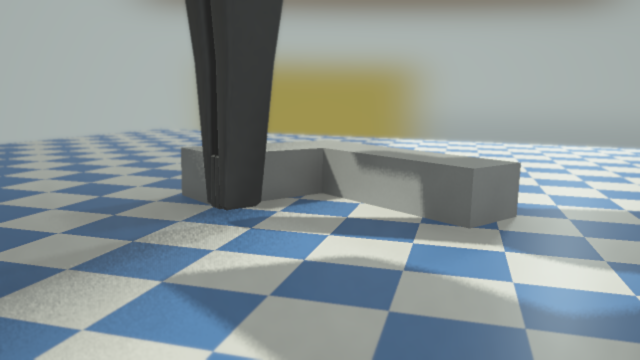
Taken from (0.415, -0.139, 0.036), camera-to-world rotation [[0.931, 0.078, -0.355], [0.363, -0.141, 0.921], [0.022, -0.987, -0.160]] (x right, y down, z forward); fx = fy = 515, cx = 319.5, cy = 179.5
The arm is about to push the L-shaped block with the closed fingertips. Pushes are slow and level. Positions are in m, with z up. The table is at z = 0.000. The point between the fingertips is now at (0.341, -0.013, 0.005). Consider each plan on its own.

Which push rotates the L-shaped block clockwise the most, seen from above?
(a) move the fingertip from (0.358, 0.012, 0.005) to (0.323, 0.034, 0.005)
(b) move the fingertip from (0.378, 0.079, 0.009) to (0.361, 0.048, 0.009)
(a)

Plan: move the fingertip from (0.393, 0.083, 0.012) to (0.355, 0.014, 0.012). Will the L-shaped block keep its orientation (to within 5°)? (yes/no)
no

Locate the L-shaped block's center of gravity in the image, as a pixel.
(340, 173)

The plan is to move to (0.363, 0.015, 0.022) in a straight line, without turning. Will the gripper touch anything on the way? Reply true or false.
false

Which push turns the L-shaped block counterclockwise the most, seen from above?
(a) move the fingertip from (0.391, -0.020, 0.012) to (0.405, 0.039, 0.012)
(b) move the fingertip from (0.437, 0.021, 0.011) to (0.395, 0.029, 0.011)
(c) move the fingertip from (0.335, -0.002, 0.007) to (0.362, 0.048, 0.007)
(a)

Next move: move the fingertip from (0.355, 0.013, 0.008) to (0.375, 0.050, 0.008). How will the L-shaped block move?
It slides, and turns counterclockwise by about 15° (seen from above).

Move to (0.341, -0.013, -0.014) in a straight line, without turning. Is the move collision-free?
No

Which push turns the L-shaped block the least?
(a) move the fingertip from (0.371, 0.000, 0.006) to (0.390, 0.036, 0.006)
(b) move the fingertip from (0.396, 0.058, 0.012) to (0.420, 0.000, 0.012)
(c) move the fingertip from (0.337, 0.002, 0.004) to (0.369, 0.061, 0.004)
(c)

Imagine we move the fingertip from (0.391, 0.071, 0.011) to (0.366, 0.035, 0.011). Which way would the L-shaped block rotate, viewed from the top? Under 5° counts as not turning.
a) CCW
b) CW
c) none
b

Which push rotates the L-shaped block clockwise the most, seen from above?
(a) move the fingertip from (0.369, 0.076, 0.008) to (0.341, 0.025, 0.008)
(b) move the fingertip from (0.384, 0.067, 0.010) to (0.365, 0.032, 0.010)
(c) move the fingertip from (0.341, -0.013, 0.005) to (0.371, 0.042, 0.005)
(b)
